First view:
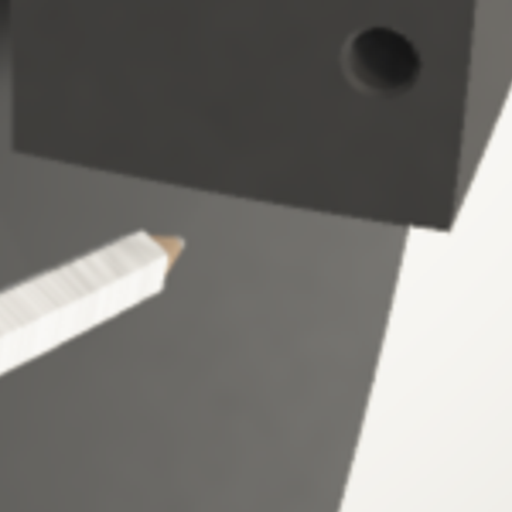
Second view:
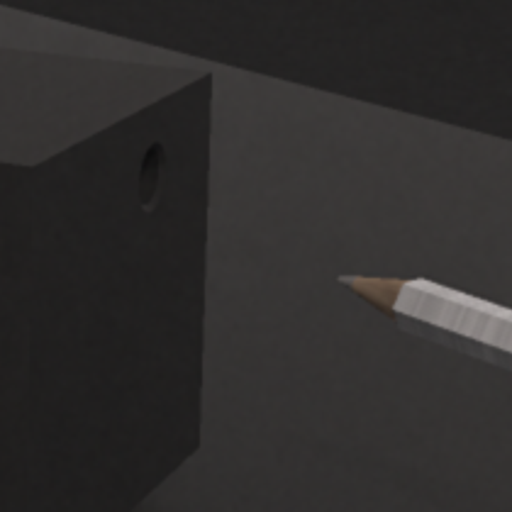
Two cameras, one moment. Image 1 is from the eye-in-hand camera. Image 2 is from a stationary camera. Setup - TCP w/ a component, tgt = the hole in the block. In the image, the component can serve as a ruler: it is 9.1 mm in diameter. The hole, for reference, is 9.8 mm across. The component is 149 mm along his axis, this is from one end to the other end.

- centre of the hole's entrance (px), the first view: (380, 62)
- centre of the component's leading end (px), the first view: (181, 241)
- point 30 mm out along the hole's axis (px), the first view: (314, 178)
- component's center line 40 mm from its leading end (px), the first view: (46, 308)
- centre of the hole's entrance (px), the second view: (152, 176)
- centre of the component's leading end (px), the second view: (339, 278)
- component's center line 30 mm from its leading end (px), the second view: (482, 329)
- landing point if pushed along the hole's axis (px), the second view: (181, 255)
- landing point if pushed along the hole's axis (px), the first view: (256, 131)

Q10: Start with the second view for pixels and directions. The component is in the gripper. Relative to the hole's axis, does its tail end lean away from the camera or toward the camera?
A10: toward

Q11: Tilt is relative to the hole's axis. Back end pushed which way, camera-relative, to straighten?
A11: Away from the camera.

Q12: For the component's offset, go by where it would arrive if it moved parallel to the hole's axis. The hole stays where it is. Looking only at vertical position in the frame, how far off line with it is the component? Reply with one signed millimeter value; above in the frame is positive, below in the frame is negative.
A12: -12.6 mm

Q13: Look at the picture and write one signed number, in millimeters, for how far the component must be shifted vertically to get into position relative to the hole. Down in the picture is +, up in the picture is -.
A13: -12.6 mm

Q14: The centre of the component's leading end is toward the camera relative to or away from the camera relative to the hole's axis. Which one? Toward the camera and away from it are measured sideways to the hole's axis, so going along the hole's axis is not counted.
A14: away

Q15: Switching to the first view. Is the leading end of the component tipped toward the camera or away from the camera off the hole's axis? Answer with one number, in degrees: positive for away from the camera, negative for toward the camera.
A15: 19

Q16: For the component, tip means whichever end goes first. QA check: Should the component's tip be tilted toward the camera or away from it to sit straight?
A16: The tip should be tilted 19° toward the camera.
